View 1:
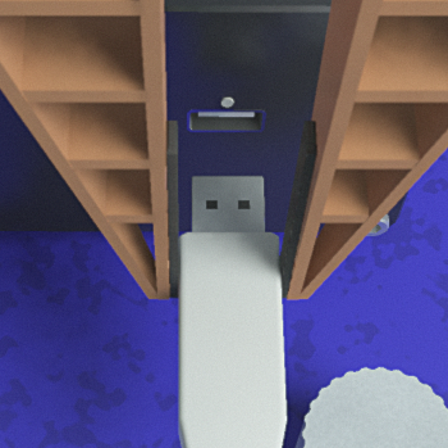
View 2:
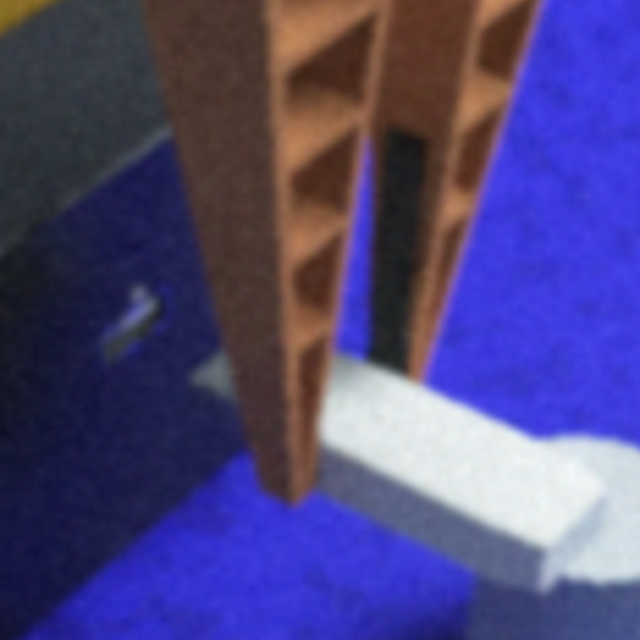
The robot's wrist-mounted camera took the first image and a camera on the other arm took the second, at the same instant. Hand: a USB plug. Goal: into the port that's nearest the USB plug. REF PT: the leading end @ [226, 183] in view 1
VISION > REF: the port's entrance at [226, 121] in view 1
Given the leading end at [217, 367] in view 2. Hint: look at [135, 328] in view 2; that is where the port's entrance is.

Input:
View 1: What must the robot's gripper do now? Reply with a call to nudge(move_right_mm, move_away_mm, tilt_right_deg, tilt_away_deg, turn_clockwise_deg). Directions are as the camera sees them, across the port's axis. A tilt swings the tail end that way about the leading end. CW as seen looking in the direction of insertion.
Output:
nudge(0.0, 0.1, 0, 0, 0)
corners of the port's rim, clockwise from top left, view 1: [190, 111], [263, 112], [260, 130], [190, 129]
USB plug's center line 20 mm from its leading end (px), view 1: [228, 288]
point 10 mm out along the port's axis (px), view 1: [226, 169]
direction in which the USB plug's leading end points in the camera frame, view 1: [0.00, -0.93, 0.36]
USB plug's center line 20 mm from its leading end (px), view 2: [354, 434]
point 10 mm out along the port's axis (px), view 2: [200, 359]
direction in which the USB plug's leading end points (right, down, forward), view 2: [-0.79, -0.37, 0.49]
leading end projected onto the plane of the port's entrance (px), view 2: [135, 327]
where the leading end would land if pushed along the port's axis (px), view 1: [226, 120]
